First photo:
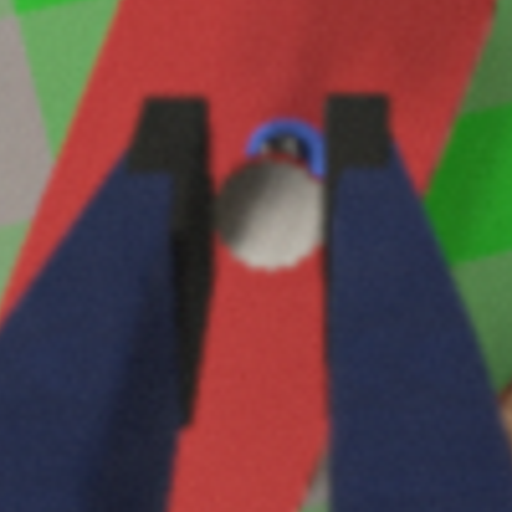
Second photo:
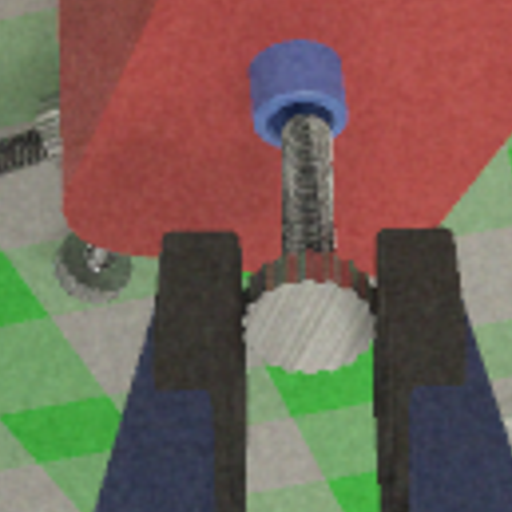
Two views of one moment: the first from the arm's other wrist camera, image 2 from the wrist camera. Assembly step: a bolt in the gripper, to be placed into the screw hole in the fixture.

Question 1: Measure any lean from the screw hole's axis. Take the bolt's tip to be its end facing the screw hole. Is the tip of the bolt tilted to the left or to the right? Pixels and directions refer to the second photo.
The tip is tilted to the right.

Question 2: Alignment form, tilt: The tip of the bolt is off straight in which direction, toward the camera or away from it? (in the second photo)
The tip is off straight by 14° away from the camera.

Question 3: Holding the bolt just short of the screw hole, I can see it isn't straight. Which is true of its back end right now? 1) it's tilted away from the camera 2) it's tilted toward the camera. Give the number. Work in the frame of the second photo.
2
